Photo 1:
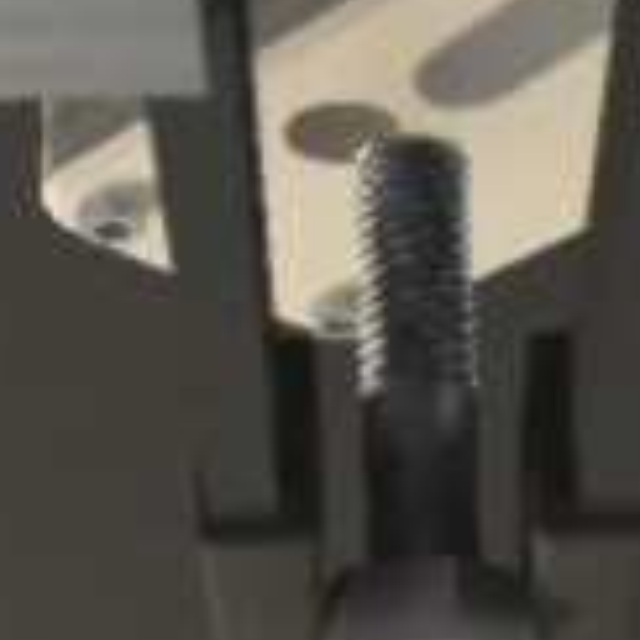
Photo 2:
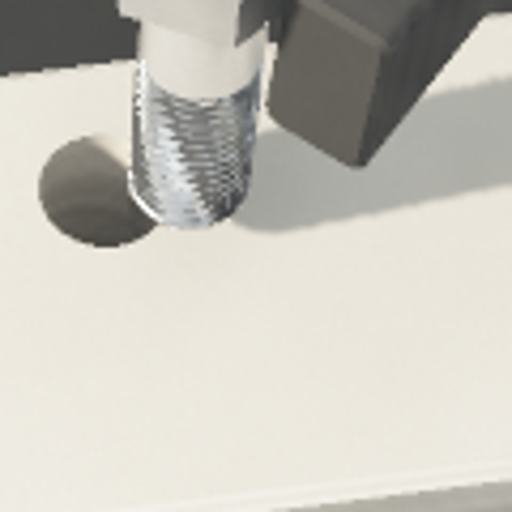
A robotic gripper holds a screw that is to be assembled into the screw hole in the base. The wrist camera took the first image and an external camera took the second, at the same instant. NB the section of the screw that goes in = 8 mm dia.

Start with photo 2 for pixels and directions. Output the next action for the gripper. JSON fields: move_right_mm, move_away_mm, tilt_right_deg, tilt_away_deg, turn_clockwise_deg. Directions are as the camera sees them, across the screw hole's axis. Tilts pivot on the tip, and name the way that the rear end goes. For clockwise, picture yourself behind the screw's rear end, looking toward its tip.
{"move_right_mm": -5.3, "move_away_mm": -0.1, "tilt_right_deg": 3, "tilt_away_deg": 6, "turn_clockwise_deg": 0}
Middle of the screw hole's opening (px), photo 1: (343, 133)
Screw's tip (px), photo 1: (412, 154)
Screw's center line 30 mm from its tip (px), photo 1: (423, 579)
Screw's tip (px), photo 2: (189, 178)
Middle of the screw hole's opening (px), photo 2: (103, 190)
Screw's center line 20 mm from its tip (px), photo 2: (203, 27)
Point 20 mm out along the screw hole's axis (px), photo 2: (133, 15)
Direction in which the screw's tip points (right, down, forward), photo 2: [0.04, 0.31, 0.95]
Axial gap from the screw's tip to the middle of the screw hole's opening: 3.1 mm
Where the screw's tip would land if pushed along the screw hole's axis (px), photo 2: (184, 204)
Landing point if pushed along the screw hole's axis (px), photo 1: (411, 115)
